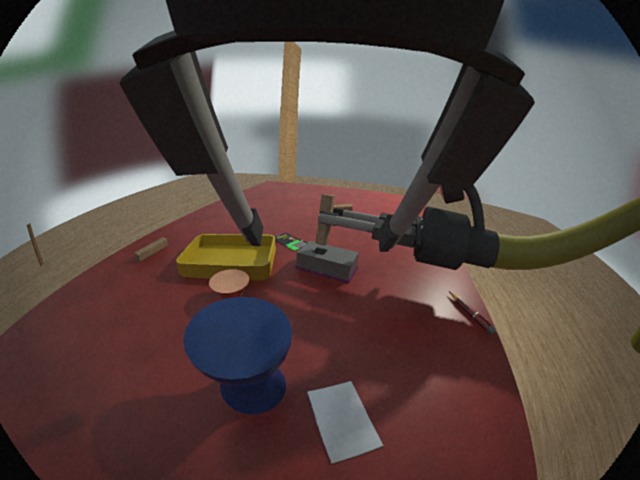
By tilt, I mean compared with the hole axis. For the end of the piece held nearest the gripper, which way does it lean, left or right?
right
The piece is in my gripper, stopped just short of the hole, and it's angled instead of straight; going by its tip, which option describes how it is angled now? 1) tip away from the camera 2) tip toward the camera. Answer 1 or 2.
2
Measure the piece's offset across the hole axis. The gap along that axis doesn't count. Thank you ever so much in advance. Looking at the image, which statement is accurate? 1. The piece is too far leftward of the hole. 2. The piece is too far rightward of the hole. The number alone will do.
2
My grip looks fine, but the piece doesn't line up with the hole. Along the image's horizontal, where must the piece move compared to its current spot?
To the left of it.
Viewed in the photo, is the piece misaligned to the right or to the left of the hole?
Right
